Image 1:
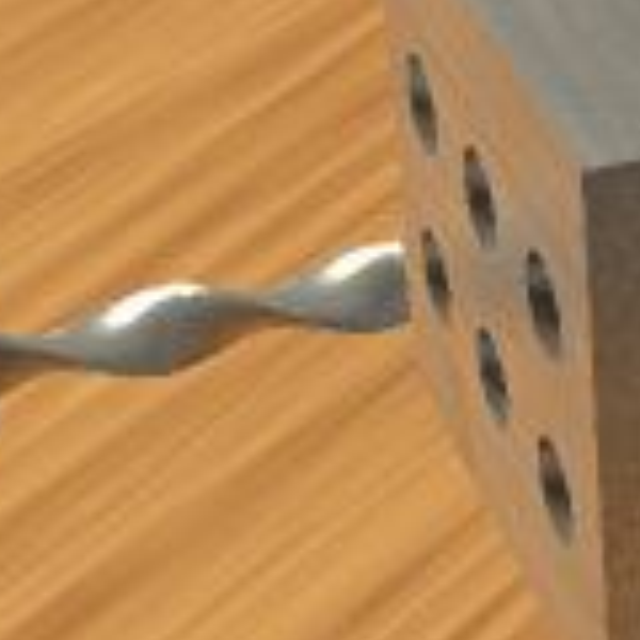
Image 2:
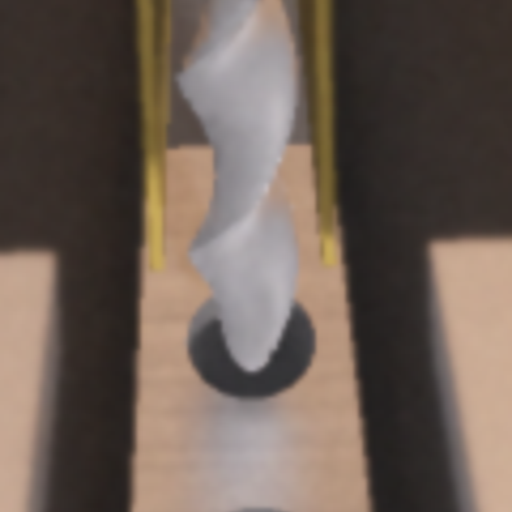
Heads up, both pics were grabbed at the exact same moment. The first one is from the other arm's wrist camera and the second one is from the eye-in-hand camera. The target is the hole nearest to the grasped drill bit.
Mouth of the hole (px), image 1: (436, 280)
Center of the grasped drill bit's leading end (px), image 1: (403, 283)
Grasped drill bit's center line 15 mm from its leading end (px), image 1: (212, 321)
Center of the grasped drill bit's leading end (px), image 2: (245, 323)
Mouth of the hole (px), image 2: (251, 340)
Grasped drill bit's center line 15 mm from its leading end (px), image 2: (240, 178)
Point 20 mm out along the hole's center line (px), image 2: (245, 145)
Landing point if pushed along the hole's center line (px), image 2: (246, 348)
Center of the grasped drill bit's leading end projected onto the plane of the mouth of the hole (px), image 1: (437, 276)
